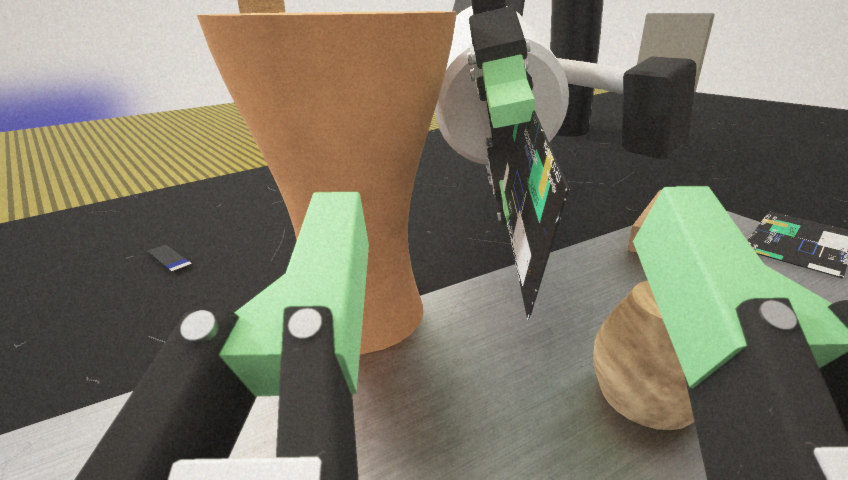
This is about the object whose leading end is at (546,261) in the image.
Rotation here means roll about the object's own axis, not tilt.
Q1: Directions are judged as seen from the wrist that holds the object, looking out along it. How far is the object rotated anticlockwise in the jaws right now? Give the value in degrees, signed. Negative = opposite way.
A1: 17
